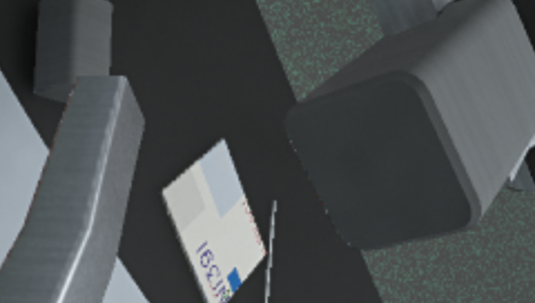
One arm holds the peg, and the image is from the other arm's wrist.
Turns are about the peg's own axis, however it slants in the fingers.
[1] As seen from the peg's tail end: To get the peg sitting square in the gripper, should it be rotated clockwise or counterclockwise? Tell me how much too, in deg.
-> 0.0°
